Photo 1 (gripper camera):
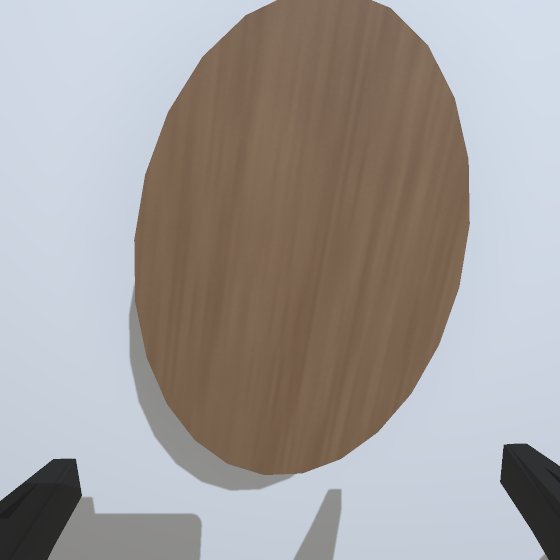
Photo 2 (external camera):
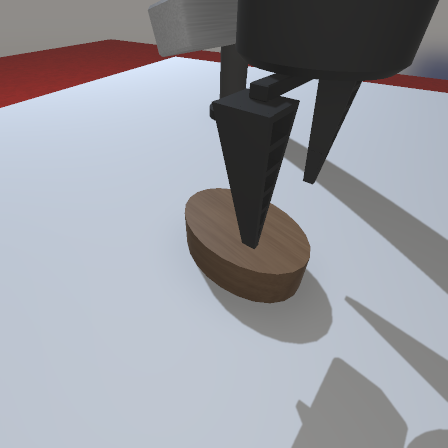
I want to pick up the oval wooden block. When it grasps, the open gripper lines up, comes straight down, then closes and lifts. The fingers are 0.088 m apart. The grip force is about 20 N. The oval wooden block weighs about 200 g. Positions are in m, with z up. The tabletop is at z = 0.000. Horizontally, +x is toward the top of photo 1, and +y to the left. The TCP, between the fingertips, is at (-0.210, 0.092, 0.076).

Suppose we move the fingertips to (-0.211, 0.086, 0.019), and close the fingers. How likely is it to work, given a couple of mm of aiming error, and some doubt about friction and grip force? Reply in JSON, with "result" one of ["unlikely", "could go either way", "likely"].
{"result": "likely"}

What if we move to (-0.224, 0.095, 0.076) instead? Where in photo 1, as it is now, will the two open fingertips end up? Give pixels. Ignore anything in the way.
(70, 532) and (478, 519)

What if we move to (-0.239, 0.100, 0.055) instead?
(92, 517) and (423, 507)

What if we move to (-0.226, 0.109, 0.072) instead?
(16, 528) and (406, 515)

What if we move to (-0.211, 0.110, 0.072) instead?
(5, 470) and (409, 457)
